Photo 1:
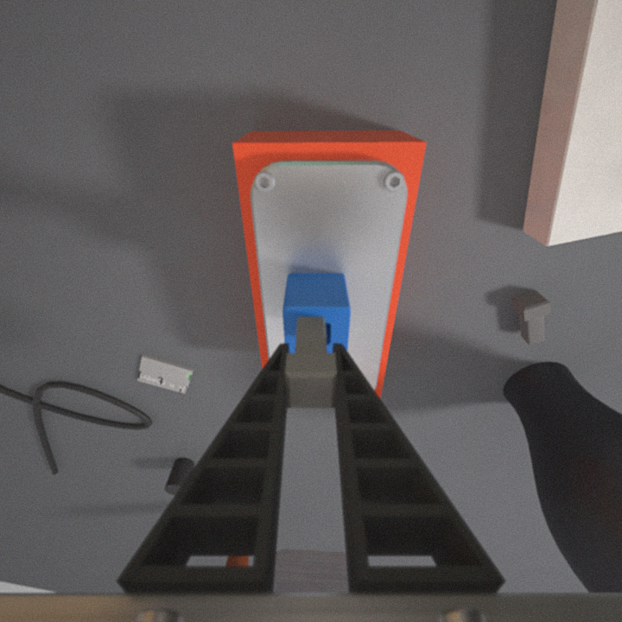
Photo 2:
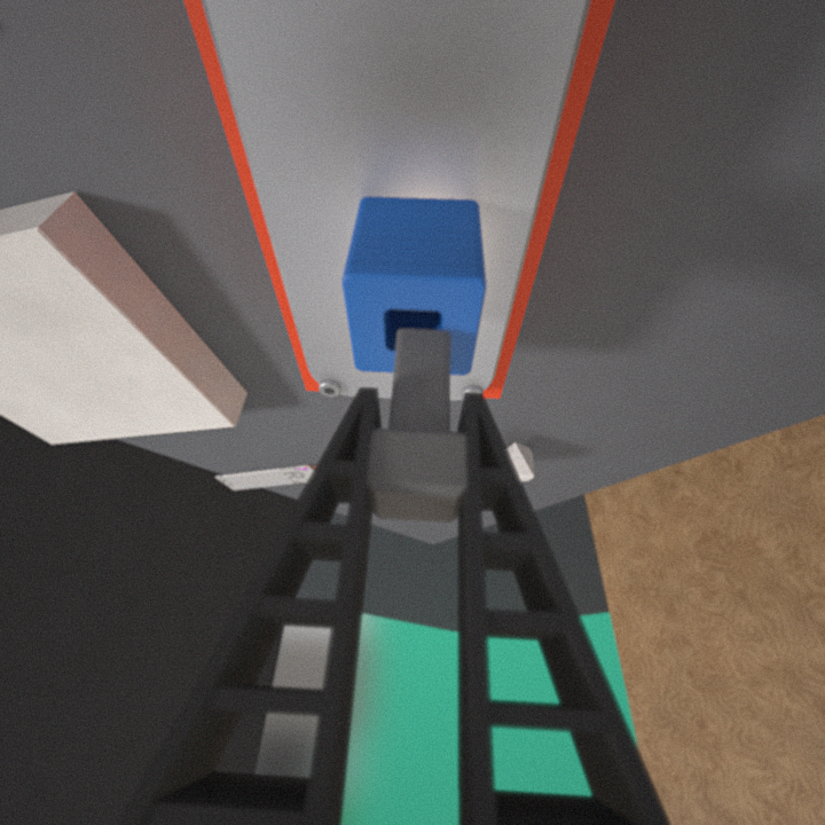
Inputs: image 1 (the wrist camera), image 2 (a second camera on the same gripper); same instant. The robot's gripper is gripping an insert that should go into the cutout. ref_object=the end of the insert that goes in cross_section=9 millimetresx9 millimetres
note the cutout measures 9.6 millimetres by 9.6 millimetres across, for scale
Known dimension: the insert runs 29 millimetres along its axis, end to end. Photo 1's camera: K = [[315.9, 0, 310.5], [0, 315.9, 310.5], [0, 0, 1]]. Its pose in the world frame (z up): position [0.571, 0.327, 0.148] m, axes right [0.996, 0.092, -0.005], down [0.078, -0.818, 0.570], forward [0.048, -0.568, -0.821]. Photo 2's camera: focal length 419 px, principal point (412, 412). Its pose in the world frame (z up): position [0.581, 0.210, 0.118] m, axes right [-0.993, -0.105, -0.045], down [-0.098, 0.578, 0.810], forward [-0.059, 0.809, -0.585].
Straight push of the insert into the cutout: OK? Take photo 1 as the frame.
Not yet. Tilt the insert's tail end 3° away from the viewer, pivoting on its tip. Shift the insert 0.0018 m to the right and 0.0031 m away from the viewer. Then slide it straight in.
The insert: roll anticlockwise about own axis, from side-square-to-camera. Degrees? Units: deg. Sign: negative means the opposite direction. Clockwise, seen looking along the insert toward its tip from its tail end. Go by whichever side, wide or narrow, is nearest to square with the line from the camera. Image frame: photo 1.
0
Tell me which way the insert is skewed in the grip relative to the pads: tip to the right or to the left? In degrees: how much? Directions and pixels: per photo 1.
0°
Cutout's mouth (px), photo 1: (316, 334)
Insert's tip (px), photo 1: (311, 328)
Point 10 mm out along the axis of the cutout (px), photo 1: (316, 354)
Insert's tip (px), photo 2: (423, 347)
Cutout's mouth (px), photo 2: (413, 332)
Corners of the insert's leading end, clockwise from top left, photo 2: (397, 328), (451, 330), (446, 364), (398, 362)
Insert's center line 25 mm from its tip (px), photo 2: (416, 480)
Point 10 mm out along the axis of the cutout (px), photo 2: (410, 377)
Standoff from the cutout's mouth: 0.0004 m
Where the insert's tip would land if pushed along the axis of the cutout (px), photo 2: (423, 345)
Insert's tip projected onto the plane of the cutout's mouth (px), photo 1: (311, 327)
